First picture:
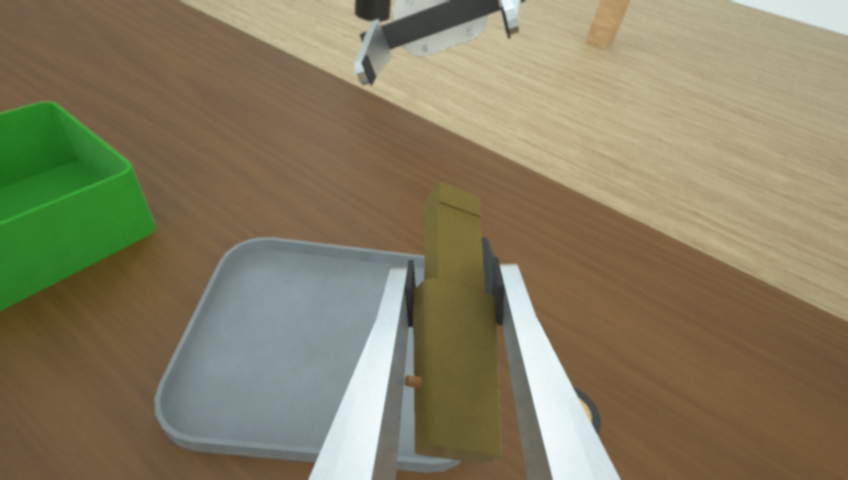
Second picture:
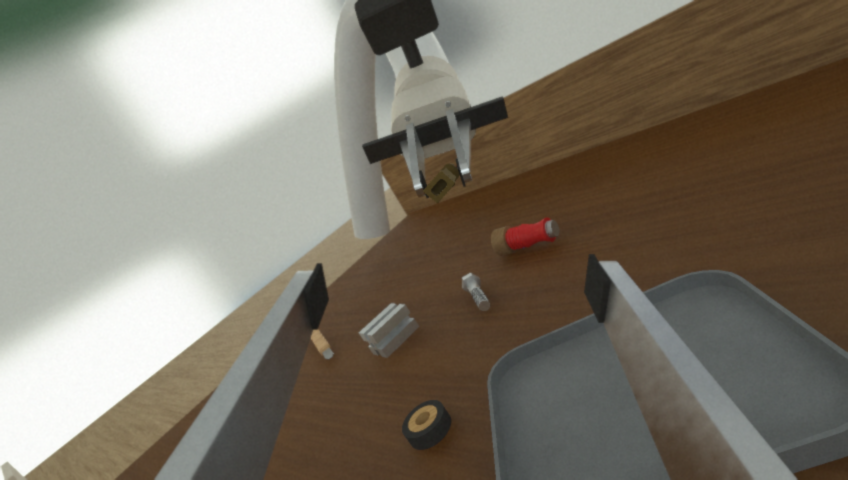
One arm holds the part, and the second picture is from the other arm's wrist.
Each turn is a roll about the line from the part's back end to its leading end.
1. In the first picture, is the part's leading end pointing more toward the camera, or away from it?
away
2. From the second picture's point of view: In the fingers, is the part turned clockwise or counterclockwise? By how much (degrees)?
counterclockwise, 31°
